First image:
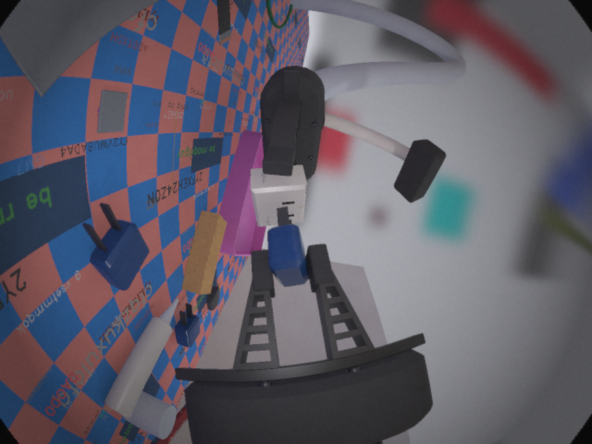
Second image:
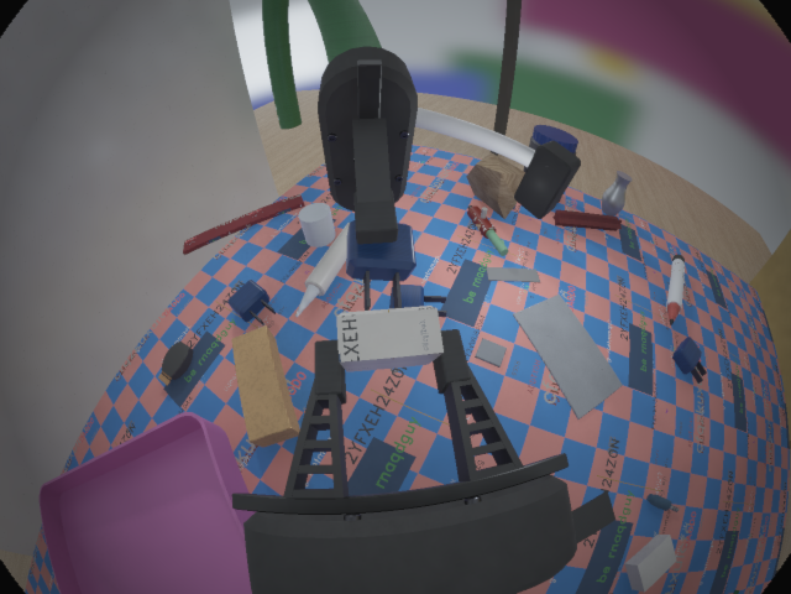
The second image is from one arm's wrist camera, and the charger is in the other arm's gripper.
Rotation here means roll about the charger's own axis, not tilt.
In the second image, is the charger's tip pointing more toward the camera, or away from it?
toward
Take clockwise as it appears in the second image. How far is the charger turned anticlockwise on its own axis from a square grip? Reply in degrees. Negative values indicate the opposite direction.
-11
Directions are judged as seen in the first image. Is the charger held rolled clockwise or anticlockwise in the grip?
anticlockwise
